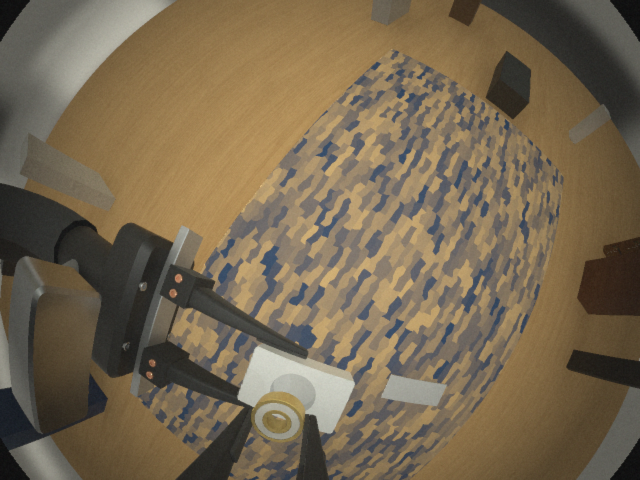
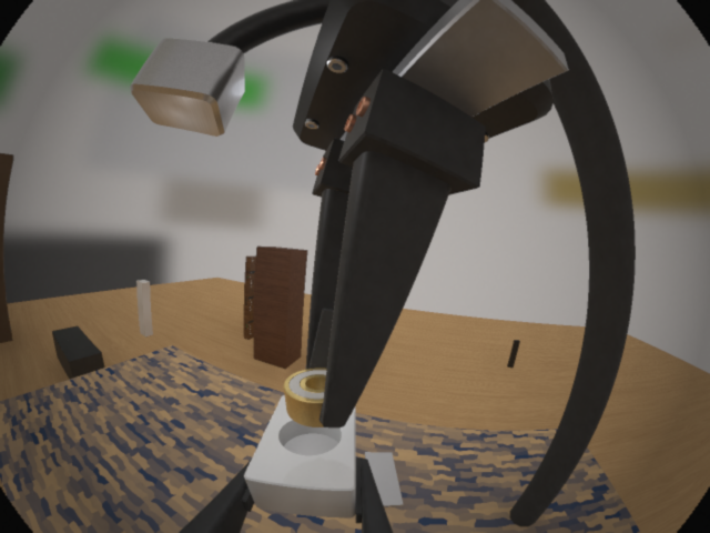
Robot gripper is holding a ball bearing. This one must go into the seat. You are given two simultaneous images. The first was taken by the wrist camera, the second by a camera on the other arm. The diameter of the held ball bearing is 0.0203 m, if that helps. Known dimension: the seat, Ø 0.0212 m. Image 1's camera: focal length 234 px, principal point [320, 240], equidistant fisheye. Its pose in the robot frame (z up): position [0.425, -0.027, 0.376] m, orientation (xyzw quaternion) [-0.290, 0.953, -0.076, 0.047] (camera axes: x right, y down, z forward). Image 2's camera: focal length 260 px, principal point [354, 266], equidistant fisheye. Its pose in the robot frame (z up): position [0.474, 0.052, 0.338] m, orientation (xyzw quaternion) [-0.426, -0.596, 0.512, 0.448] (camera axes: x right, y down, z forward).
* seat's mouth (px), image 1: [292, 394]
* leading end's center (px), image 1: [280, 412]
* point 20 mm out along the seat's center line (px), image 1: [286, 413]
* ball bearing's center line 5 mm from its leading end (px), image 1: [278, 417]
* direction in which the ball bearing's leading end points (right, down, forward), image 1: [0.01, 0.26, 0.97]
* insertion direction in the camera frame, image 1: [0.01, 0.26, 0.97]
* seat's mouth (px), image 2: [309, 434]
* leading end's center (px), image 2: [319, 407]
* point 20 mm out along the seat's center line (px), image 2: [305, 385]
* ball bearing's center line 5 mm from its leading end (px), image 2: [319, 393]
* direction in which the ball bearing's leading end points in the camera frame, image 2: [0.00, 1.00, 0.08]
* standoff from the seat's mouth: 13.4 mm
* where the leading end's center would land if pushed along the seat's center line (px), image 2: [322, 438]
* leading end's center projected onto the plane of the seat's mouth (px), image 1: [285, 400]
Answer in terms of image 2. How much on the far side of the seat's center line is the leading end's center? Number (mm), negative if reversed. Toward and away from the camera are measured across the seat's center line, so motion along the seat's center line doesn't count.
-2.7
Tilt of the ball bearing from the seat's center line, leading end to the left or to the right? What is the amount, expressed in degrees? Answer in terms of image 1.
right, 0.2°
